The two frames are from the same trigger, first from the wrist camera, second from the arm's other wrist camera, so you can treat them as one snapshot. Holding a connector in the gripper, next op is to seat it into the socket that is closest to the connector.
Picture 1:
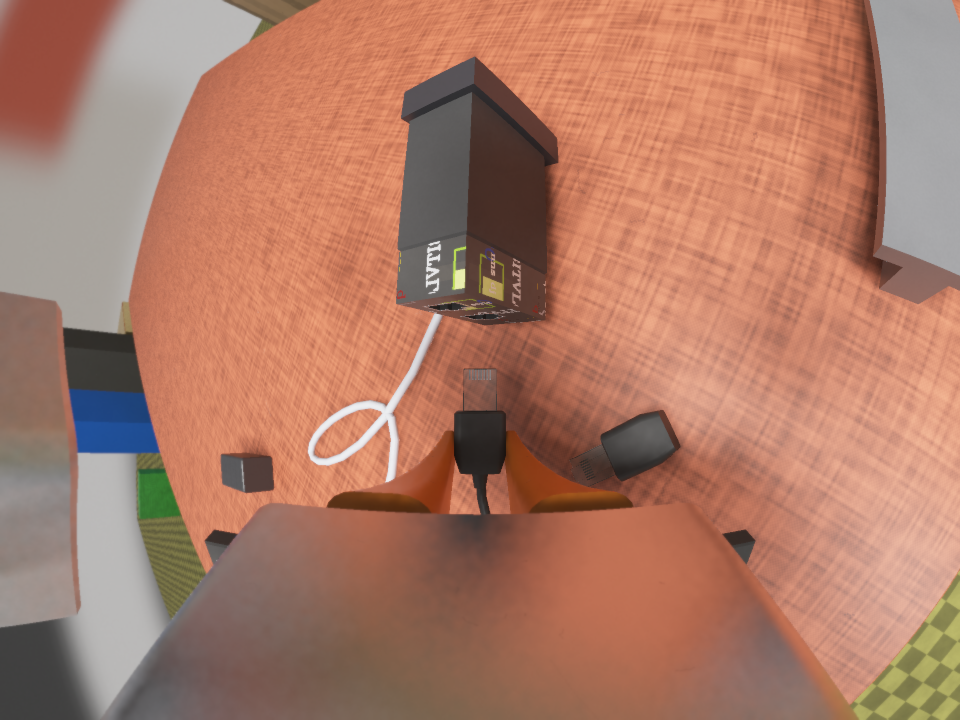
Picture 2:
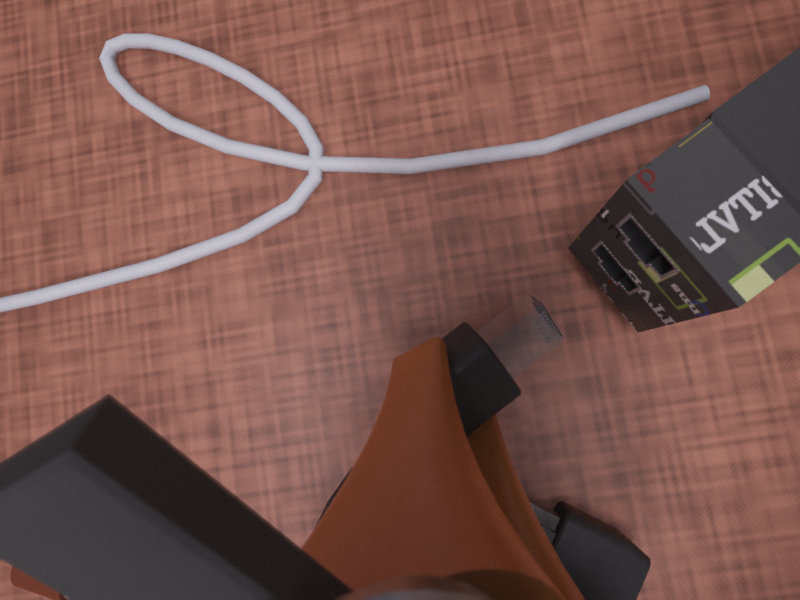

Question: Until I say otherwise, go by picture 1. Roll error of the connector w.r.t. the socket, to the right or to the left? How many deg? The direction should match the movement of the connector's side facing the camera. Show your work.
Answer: Across its leading end, its midline runs from (463, 369) to (496, 369)
Matched to the socket, that would run from (467, 369) to (493, 368)
So it's rolled about 36° to the right
Answer: 36 degrees right

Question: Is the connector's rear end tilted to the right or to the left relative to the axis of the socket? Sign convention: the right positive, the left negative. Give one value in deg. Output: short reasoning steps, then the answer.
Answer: Leading end at (480, 369)
30 mm back along its center line: (480, 453)
If it were straight, that would be at (478, 453)
The difference has a component of 2.0 px to the right
At about 2.82 px/mm, that's 2.0 / 2.82 = 0.7 mm
Its rear end leans asin(0.7 / 30) = 1° that way, so its leading end points to the left
Answer: 1

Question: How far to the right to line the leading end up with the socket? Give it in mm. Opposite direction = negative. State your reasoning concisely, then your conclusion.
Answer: Leading end at (480, 369), socket at (483, 316)
Gap along the axis ≈ 18.9 mm
Pushed straight in, it lands at (481, 316)
Its miss has a component of 2.0 px to the left
Scale that way ≈ 2.79 px/mm
Offset = 2.0 / 2.79 = 0.7 mm
Answer: 0.7
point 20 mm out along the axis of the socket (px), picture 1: (481, 372)
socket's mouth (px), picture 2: (615, 268)
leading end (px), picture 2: (546, 315)
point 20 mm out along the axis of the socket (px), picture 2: (543, 321)
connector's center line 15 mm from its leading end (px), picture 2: (493, 356)
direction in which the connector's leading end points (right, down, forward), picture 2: [0.79, -0.61, -0.01]
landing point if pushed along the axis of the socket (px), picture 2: (613, 265)
